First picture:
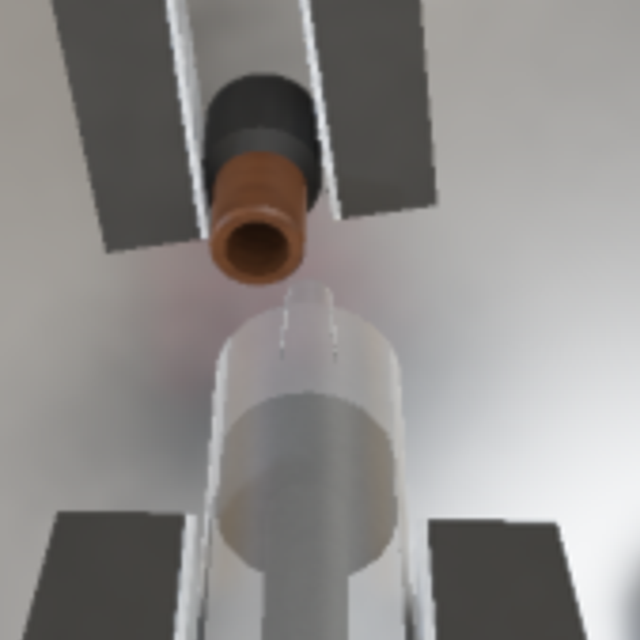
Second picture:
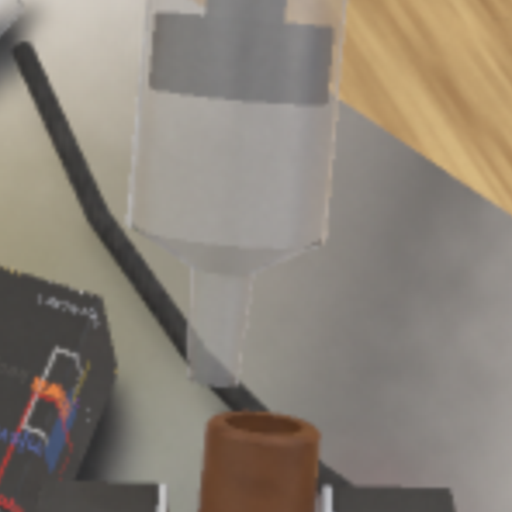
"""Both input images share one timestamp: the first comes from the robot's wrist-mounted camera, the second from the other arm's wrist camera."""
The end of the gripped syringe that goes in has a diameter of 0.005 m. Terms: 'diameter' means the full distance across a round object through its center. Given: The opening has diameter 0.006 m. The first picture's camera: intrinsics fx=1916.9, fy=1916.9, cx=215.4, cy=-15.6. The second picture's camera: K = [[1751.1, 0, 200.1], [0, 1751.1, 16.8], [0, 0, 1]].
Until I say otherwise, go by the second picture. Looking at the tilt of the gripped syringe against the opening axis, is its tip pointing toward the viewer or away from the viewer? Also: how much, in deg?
0°

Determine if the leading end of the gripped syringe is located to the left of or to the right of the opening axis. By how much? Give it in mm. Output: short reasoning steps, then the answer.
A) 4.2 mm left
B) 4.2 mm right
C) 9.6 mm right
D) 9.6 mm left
Tip at (212, 380), opening at (263, 424)
Gap along the axis ≈ 2.0 mm
Pushed straight in, it lands at (210, 405)
Its miss has a component of 54.8 px to the left
Scale that way ≈ 12.96 px/mm
Offset = 54.8 / 12.96 = 4.2 mm
Answer: A

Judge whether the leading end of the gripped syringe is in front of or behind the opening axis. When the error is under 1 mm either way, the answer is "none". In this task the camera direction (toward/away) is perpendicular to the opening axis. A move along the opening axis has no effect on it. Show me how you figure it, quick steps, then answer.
The second picture: tip at (212, 380), opening at (263, 424)
The first picture: tip at (308, 296), opening at (257, 249)
Let g be the gap along the axis, d the offset away from the second picture's camera, and s the offset to the right in the second picture
s ≈ -4.2 mm
In the second picture it looks 2.9 mm out along the axis: 0.97 g + 0.23 d = 2.9
In the first picture it looks 4.0 mm out along the axis: 0.57 g + 0.81 d + 0.14 s = 4.0
Solving: g = 2.0 mm, d = 4.3 mm
Answer: behind
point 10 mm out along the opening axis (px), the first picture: (253, 315)
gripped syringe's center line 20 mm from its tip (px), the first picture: (307, 442)
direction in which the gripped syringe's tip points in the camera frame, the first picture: [0.05, -0.45, 0.89]
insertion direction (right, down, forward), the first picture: [0.05, -0.45, 0.89]
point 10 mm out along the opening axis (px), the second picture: (275, 293)
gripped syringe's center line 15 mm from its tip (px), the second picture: (229, 190)
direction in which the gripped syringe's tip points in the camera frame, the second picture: [-0.09, 1.00, 0.01]
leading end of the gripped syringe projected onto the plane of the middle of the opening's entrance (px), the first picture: (308, 284)
